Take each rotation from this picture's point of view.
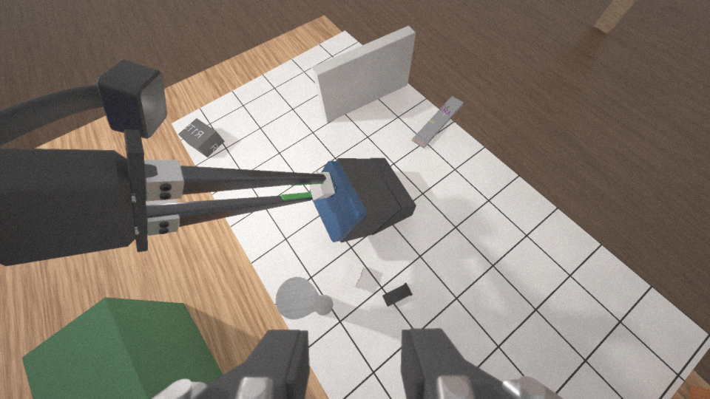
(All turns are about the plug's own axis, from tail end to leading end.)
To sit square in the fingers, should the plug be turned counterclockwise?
Yes
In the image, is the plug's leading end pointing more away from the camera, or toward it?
Away
